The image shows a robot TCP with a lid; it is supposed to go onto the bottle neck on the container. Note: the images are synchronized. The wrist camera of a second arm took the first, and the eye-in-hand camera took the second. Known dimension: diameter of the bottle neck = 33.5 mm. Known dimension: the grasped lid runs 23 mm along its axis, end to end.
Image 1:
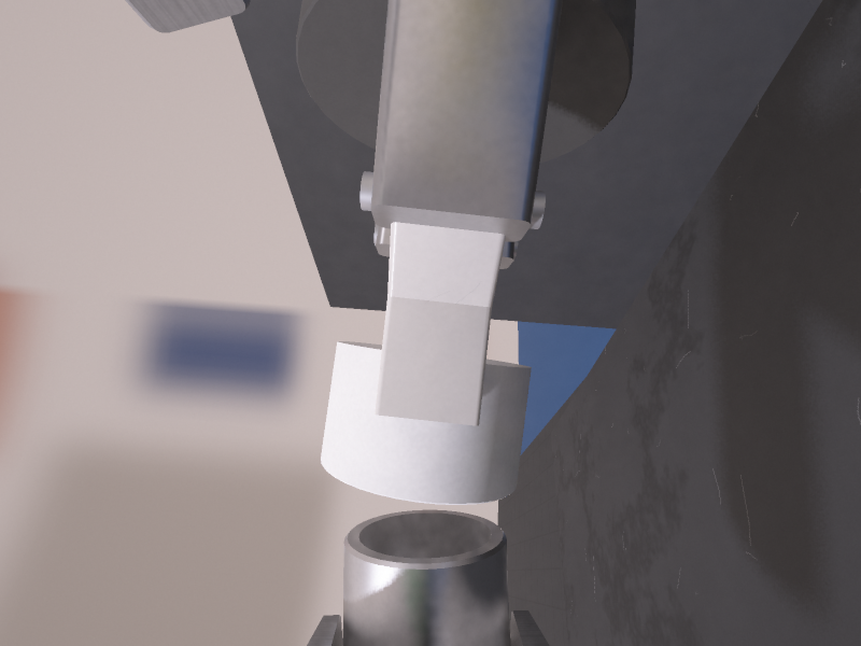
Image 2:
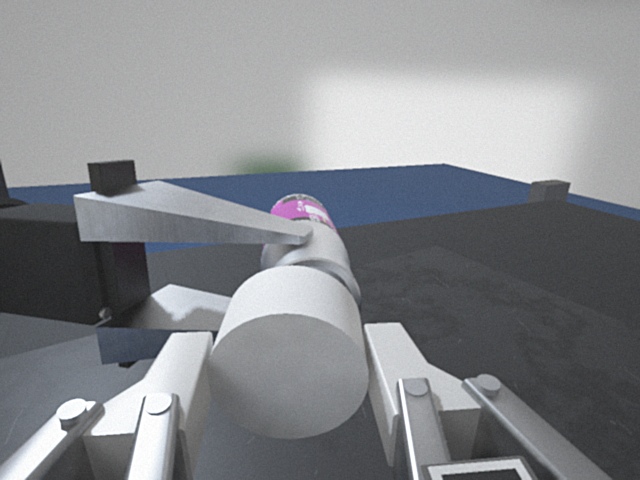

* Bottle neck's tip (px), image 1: (425, 532)
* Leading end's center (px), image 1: (418, 467)
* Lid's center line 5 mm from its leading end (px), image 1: (422, 442)
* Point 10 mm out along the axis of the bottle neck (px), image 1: (424, 482)
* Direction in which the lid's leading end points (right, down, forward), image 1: [-0.13, 0.99, -0.04]
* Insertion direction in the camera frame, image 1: [0.02, 0.99, -0.12]
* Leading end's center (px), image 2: (293, 324)
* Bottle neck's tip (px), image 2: (311, 306)
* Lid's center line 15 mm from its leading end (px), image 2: (290, 358)
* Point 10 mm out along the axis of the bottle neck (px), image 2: (313, 320)
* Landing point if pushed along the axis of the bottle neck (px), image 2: (292, 303)
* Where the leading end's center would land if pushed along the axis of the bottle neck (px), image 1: (419, 542)
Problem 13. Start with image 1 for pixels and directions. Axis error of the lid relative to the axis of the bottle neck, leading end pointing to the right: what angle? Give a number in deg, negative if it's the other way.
-8.4
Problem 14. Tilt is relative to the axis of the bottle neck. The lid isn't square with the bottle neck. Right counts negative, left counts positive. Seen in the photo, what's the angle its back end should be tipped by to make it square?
8.4°
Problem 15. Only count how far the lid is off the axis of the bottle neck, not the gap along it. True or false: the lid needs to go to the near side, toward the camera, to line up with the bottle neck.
False
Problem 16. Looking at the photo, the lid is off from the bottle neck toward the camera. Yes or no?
Yes
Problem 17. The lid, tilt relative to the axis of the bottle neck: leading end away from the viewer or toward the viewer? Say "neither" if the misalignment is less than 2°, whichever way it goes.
Away
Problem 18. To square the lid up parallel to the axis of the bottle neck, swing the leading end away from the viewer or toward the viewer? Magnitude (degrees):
Toward, 5.0°
